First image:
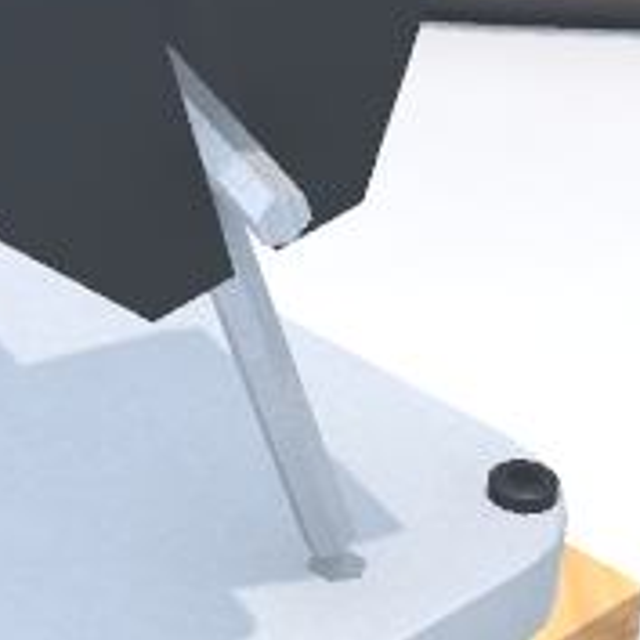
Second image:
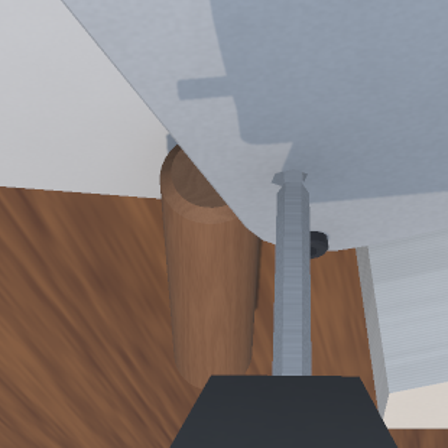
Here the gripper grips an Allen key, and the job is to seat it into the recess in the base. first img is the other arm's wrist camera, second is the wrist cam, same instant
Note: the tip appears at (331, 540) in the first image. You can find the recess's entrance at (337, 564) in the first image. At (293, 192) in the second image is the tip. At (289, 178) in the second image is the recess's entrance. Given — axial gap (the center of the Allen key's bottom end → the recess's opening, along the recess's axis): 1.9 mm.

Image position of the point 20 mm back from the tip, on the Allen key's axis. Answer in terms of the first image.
(252, 329)
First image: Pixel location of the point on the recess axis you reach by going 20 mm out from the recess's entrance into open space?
(359, 291)
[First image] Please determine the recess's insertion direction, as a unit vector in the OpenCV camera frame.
[-0.11, 0.81, 0.57]
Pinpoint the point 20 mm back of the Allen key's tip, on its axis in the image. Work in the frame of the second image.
(292, 335)
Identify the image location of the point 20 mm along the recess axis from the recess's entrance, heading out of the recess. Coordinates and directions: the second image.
(309, 363)
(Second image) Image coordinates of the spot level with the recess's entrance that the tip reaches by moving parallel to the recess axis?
(291, 176)
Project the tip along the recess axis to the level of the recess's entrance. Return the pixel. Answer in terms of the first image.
(329, 564)
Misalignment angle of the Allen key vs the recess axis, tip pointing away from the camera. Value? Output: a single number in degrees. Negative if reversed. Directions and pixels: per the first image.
18
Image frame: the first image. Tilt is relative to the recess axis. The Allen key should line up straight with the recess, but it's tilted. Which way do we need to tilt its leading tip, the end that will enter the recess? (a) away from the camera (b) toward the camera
b
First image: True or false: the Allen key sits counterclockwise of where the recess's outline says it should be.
False.
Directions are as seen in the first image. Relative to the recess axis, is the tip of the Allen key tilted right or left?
Right
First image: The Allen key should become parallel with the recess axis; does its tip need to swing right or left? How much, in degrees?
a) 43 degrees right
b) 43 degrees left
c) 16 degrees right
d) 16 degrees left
d
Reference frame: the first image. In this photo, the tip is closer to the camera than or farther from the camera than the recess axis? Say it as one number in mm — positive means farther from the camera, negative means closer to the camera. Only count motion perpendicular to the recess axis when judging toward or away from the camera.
-0.1
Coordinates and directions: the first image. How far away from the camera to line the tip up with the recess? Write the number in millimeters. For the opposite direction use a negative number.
0.1
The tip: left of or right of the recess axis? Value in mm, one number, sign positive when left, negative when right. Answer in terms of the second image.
-0.2
